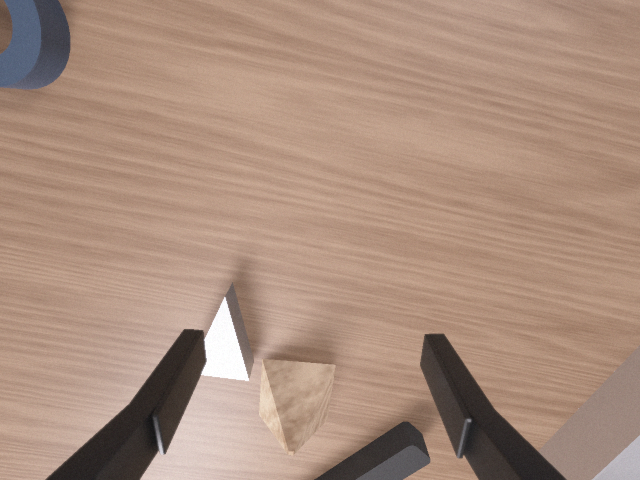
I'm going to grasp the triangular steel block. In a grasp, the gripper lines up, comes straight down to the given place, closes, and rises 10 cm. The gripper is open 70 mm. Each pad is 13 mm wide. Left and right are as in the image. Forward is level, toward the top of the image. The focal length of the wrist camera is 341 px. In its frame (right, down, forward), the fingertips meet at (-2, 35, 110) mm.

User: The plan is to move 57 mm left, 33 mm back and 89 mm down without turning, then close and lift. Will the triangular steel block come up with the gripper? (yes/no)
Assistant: yes

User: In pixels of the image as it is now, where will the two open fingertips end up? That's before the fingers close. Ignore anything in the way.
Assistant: (163, 296) and (280, 298)

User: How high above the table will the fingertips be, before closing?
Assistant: 11 mm

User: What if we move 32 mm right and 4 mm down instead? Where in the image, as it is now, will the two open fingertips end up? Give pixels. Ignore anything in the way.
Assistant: (306, 337) and (514, 341)

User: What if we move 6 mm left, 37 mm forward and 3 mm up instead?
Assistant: (163, 241) and (415, 246)

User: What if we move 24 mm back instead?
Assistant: (213, 403) and (414, 406)

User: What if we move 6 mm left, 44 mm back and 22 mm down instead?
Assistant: (220, 397) and (383, 399)

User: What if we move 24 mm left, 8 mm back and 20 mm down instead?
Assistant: (162, 330) and (342, 333)

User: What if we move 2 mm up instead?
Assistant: (203, 349) and (423, 353)

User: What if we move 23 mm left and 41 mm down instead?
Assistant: (182, 285) and (343, 288)
